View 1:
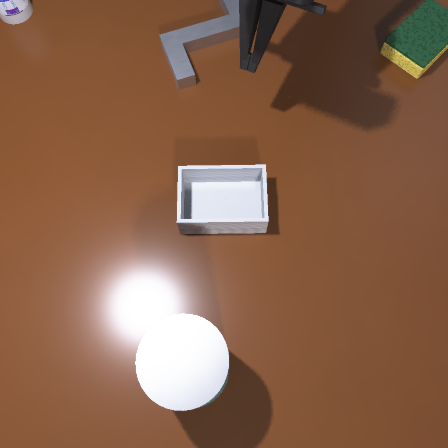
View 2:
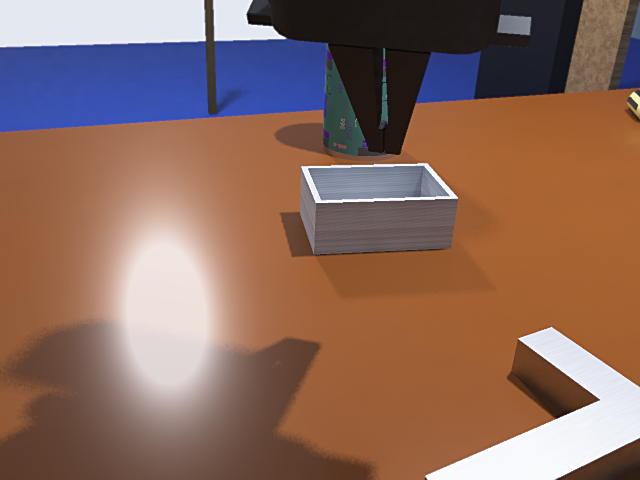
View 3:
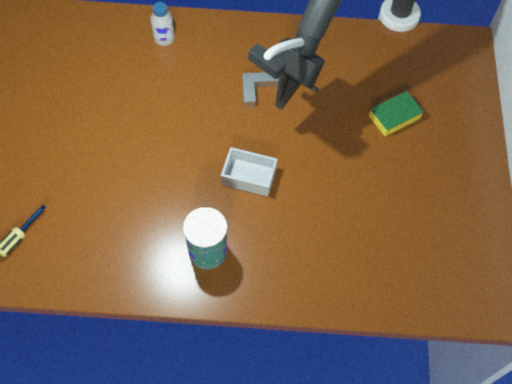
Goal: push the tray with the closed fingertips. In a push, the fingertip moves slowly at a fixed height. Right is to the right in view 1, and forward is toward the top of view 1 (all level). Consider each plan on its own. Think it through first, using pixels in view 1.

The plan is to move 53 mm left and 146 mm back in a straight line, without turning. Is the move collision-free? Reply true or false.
Path of the gripper's tip: (247, 69) to (192, 202)
Height above the table: 99 mm to 99 mm
Nothing is in the way.
Answer: true

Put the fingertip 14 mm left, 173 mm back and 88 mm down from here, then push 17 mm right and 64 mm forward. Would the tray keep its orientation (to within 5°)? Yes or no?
Center of mass: (222, 201)
Path: (234, 257) to (249, 201)
Looking along the push, its line passes 29 mm right of the center of mass.
Pushing on the right turns it counterclockwise.
Answer: No
